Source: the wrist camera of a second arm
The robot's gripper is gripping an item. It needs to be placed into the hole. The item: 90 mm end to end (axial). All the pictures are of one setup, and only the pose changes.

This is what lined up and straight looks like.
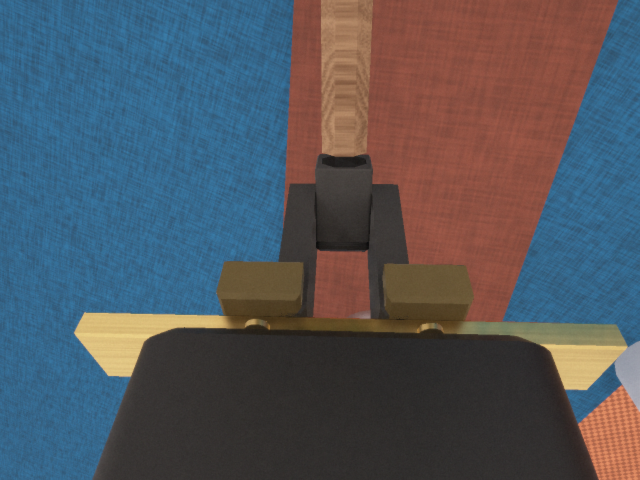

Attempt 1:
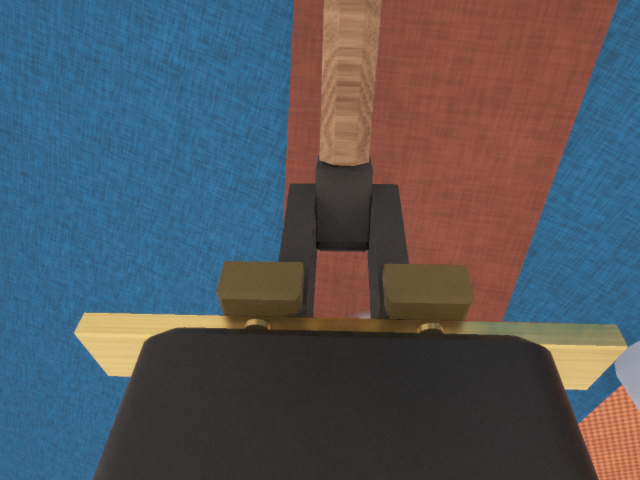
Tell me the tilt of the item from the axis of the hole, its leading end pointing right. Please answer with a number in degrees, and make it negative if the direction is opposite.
-2.0
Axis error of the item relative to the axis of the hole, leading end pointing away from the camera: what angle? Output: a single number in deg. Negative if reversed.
0.0

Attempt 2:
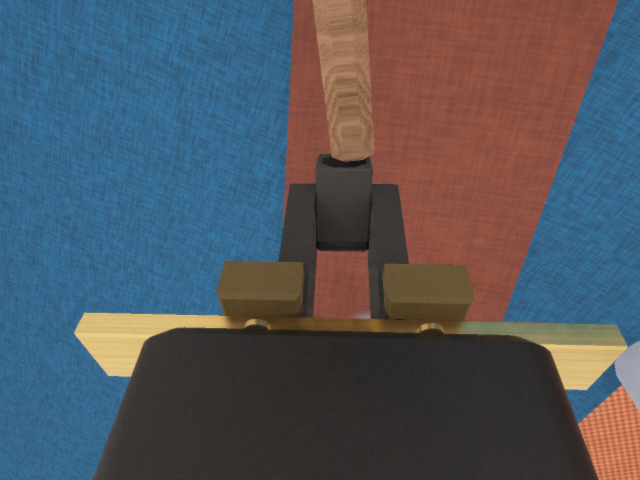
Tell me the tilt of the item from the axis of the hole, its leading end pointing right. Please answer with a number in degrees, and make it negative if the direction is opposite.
6.2
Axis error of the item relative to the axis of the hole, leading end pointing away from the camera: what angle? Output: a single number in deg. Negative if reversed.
11.2

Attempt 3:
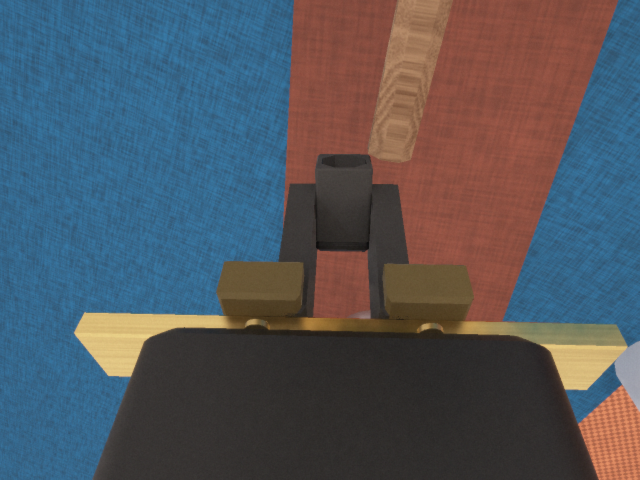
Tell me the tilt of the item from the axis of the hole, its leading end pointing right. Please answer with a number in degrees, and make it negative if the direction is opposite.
-8.5
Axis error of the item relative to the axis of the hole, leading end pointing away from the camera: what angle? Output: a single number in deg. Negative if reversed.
6.2

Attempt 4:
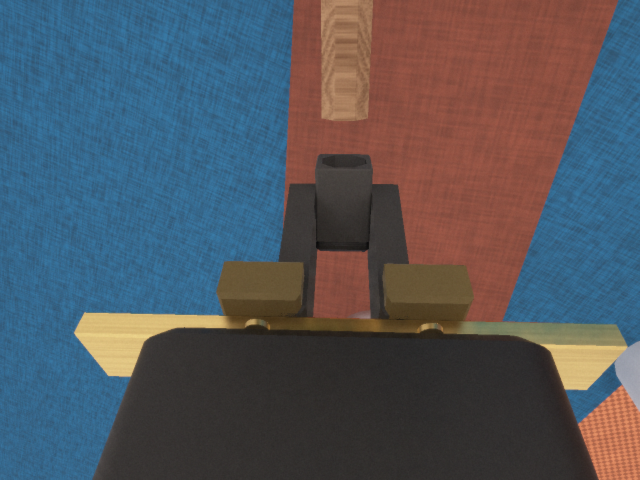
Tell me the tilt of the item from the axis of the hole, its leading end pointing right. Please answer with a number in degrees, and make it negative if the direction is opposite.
0.0
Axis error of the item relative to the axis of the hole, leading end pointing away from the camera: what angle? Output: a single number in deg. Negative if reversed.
0.1
